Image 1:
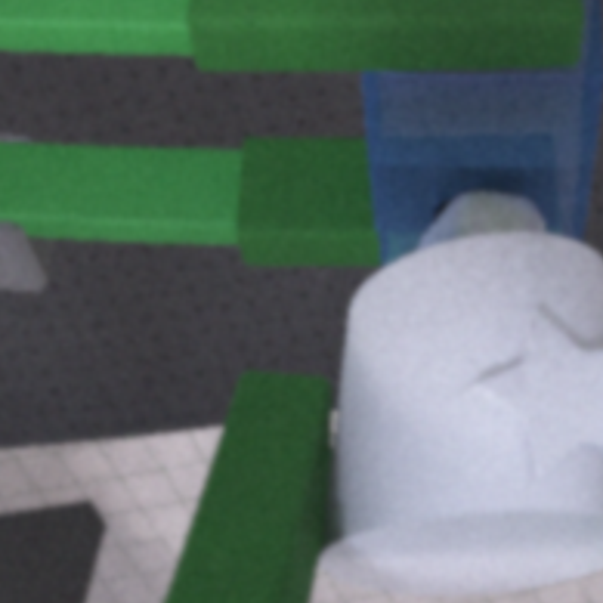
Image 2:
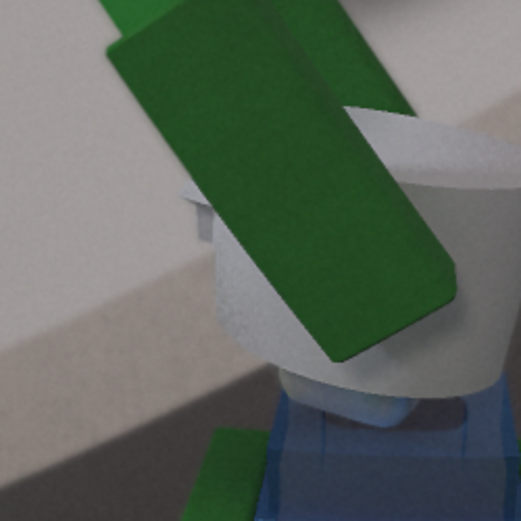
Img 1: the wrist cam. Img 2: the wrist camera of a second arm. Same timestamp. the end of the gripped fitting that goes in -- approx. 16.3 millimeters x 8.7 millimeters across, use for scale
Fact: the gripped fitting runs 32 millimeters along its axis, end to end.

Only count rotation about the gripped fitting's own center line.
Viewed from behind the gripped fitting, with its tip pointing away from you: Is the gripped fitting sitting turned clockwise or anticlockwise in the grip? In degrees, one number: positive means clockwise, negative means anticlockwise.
20
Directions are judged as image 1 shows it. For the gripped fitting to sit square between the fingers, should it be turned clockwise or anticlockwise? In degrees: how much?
20 degrees anticlockwise
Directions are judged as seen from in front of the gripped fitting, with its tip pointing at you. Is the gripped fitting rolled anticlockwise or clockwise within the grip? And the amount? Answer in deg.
20 degrees anticlockwise
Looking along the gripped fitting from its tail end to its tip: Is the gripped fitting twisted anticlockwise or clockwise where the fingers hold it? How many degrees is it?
20 degrees clockwise
